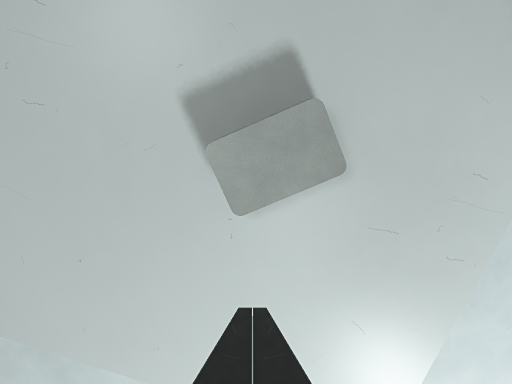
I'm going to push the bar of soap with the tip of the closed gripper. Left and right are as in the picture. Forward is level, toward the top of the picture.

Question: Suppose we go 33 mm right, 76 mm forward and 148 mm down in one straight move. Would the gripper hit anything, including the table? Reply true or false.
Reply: true
